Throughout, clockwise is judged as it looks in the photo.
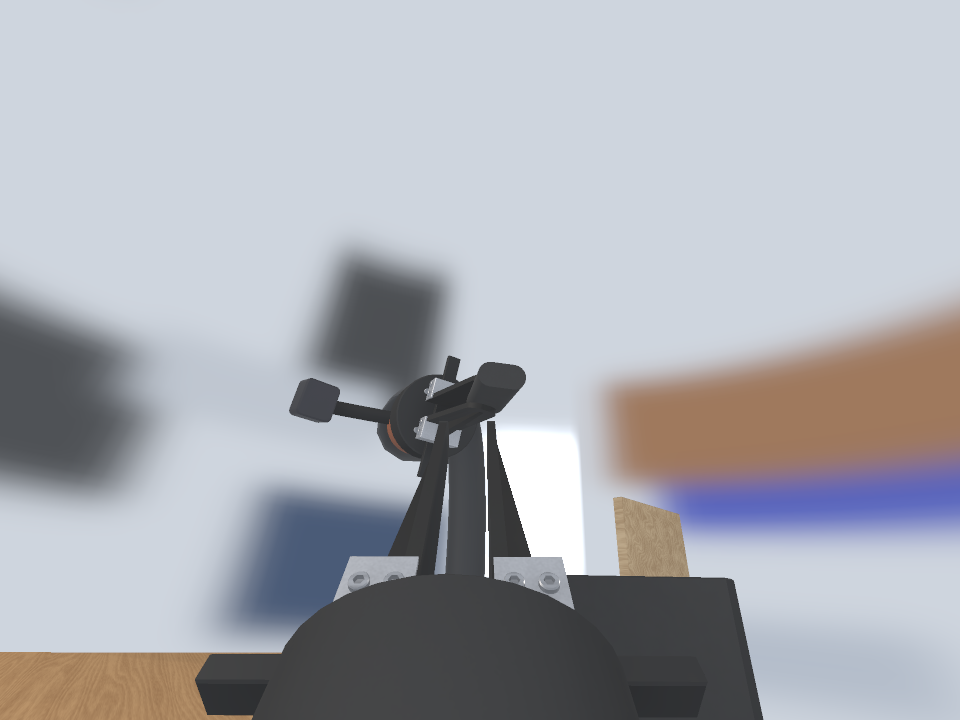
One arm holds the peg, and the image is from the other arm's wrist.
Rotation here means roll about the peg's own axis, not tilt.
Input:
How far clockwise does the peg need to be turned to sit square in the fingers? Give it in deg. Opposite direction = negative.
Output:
+6
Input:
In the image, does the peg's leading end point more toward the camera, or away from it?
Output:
toward
